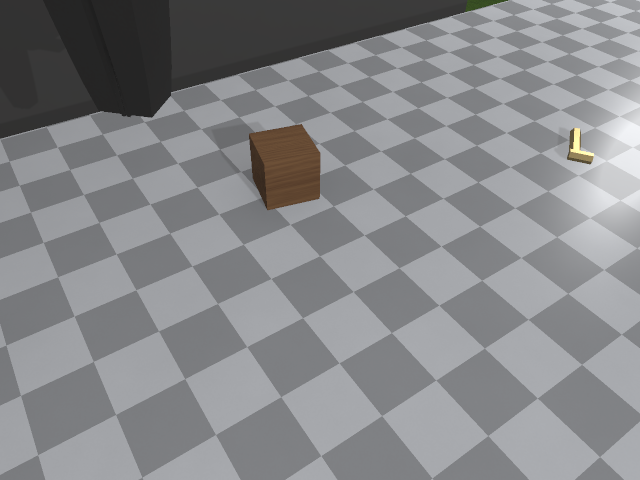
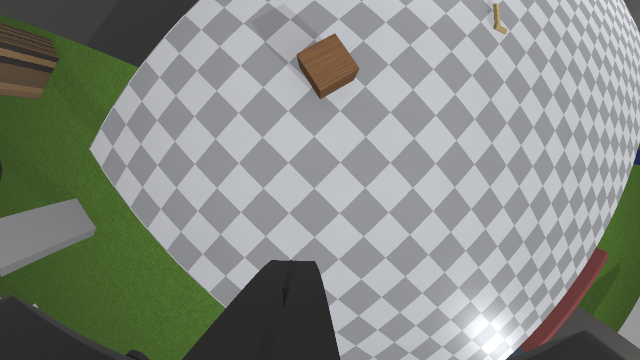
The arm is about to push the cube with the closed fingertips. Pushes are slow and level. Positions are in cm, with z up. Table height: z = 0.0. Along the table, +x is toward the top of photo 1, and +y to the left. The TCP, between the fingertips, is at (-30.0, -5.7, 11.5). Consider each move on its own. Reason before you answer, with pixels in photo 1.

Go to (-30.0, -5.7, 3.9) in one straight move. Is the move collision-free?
Path of the gripper's tip: (136, 105) to (178, 273)
Height above the table: 11.5 cm to 3.9 cm
Nothing is in the way.
Answer: Yes

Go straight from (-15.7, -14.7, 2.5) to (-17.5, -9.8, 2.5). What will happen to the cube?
Center of mass: (284, 166)
Path: (370, 122) to (292, 136)
Looking along the push, its line passes 1.6 cm right of the center of mass.
Pushing on the right turns it counterclockwise.
Answer: It slides, and turns counterclockwise by about 35° (seen from above).

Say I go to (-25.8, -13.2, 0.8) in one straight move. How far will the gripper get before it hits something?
Path of the gripper's tip: (136, 105) to (352, 255)
Height above the table: 11.5 cm to 0.8 cm
Nothing is in the way.
Answer: All the way

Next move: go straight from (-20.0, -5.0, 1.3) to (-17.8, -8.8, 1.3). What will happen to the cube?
Center of mass: (284, 166)
Path: (207, 177) to (275, 156)
Looking along the push, its line passes 1.7 cm left of the center of mass.
Pushing on the left turns it clockwise.
Answer: It slides, and turns clockwise by about 50° (seen from above).
